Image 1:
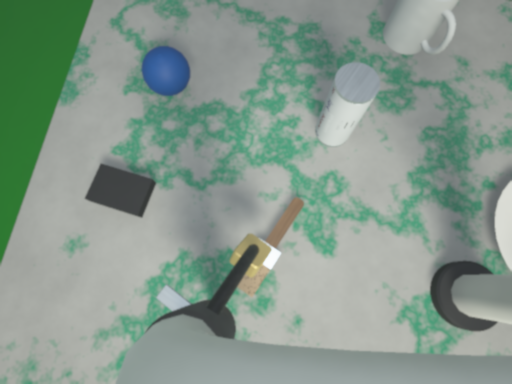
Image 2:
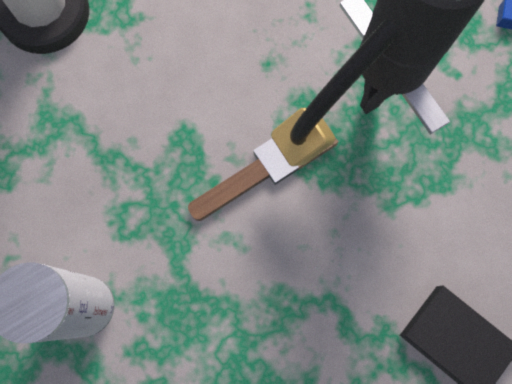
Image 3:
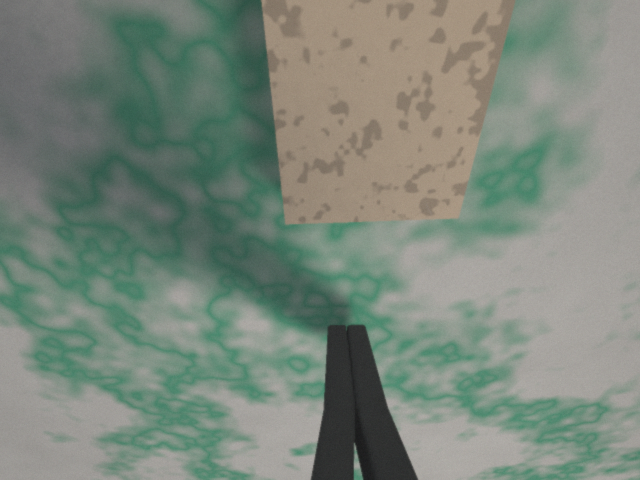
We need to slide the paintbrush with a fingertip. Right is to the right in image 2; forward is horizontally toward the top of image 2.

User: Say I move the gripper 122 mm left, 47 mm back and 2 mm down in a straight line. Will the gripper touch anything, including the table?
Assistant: Yes
